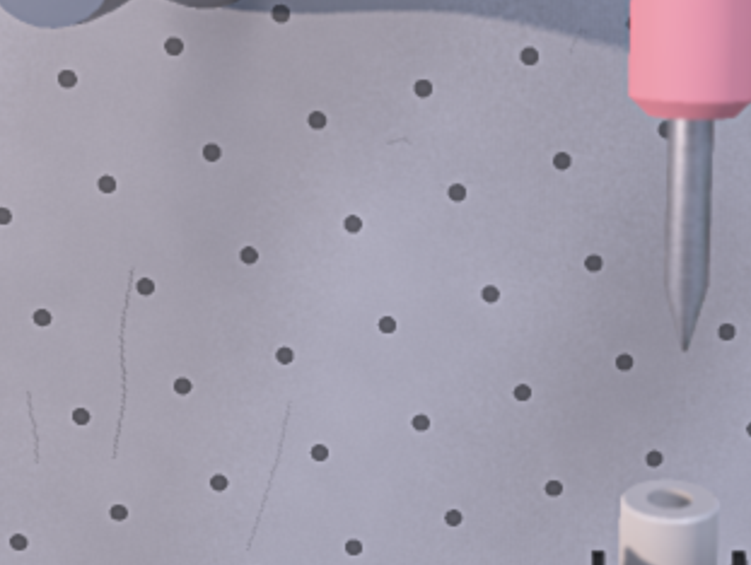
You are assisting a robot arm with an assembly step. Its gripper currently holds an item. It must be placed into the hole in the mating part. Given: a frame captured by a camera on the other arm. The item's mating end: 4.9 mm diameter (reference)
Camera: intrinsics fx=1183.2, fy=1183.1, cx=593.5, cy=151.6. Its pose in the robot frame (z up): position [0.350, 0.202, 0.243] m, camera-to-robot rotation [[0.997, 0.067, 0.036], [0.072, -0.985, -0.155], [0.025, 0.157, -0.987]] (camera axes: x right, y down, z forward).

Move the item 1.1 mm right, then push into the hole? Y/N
No. That move goes the wrong way. Move the item 1.1 mm left. Then slide it straight in.

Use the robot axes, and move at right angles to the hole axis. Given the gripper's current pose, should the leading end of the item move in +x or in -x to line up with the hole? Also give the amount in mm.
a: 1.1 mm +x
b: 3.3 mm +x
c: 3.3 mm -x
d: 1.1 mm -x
d

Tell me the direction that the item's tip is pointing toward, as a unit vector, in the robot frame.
[0.05, -1.00, 0.02]

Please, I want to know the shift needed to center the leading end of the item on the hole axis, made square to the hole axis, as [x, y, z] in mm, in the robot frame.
[-1.1, -0.1, -0.1]

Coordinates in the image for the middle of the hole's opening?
(669, 498)

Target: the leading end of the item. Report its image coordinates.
(684, 349)

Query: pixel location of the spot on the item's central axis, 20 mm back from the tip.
(689, 171)

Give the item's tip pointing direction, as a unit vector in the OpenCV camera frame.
[-0.02, 0.99, 0.14]

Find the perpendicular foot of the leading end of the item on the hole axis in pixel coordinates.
(674, 349)

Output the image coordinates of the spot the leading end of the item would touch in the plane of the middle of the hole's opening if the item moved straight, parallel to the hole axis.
(679, 498)

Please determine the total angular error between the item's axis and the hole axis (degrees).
0
